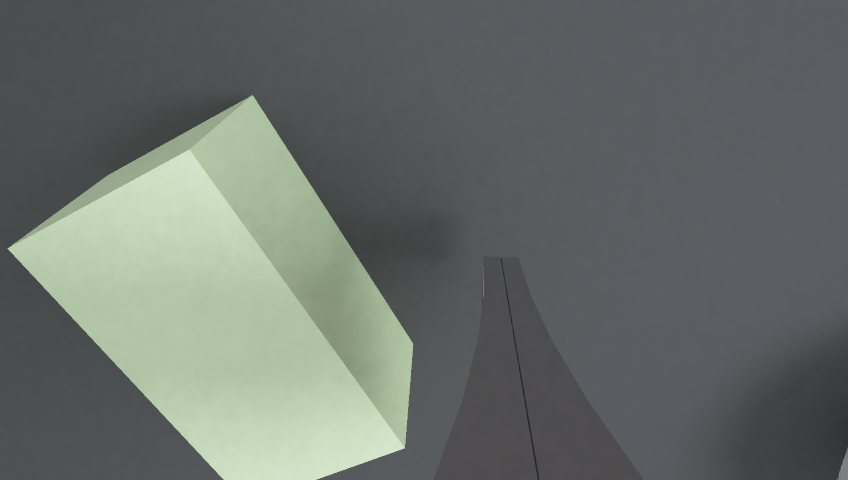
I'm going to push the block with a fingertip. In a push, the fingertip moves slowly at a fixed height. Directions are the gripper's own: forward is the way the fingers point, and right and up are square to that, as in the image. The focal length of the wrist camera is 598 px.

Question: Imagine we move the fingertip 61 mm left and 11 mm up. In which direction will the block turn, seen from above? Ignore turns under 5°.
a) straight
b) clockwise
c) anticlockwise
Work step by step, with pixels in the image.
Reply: The push goes from [498, 286] to [176, 235].
In the image, it goes mostly left.
The center of mass is at [249, 305]. Projected to the push's height, it's at [243, 317].
The push's line passes above the center of mass.
Pushing left, above the center of mass, turns it counterclockwise.
Answer: c
